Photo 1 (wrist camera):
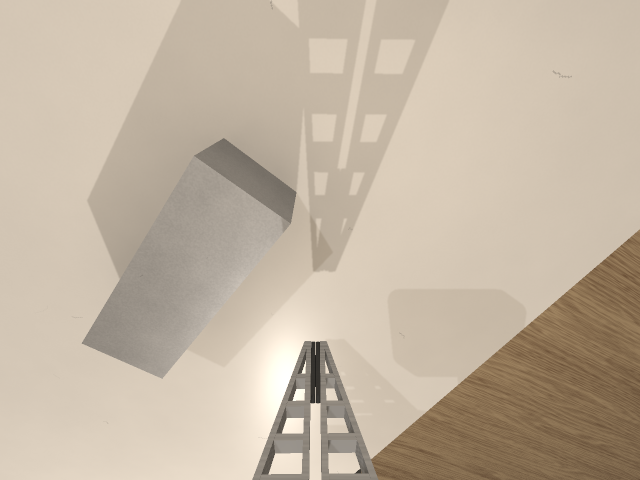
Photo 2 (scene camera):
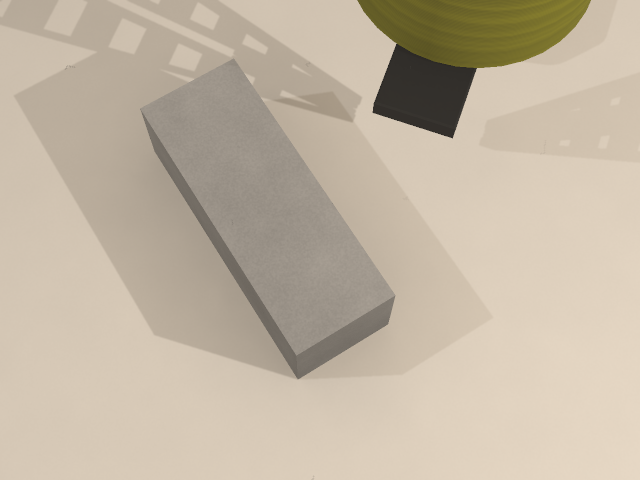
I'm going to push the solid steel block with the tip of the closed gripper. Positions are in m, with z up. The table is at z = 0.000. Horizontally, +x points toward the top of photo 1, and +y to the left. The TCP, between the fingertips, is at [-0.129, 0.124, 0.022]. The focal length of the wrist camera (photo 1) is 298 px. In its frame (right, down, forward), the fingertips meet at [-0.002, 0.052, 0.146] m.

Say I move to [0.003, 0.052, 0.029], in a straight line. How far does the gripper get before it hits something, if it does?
All the way
